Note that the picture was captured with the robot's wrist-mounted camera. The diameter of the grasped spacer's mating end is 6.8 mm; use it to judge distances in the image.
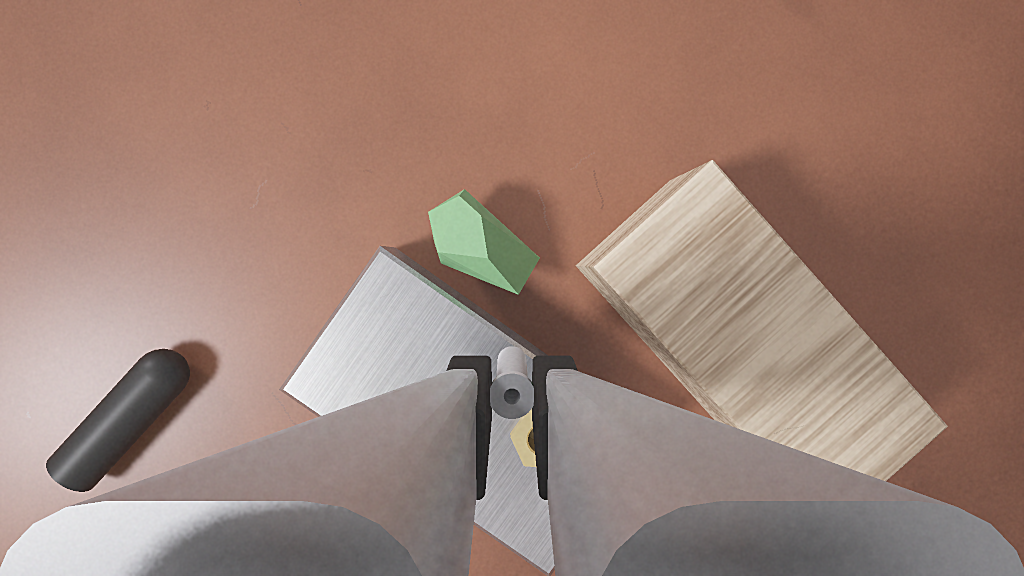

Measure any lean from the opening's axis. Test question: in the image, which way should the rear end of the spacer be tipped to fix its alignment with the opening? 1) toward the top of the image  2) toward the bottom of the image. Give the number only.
1
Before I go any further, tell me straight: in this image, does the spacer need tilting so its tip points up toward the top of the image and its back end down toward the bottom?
No
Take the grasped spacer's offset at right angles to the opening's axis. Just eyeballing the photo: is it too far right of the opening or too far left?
It's too far left.
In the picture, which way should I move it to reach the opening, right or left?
right
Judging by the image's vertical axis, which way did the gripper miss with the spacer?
Up
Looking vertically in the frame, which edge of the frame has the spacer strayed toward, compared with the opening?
The top edge
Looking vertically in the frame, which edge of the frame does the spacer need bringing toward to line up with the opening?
The bottom edge
